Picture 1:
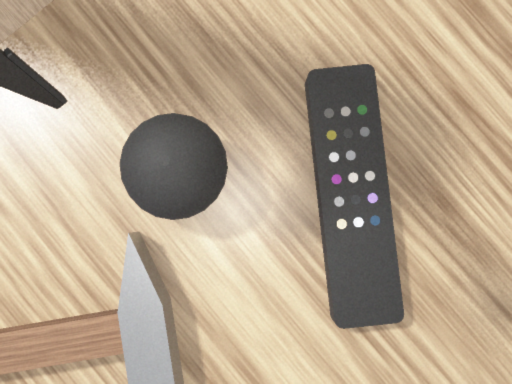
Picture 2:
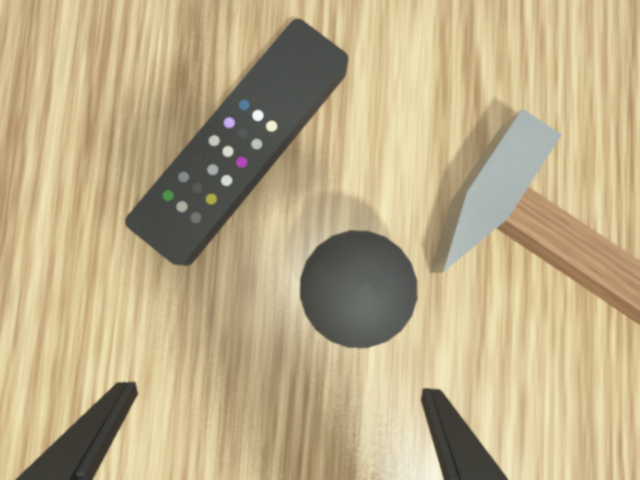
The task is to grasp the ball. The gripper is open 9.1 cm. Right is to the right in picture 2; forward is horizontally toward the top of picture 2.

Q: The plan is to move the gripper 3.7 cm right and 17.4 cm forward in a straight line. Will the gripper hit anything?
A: No.
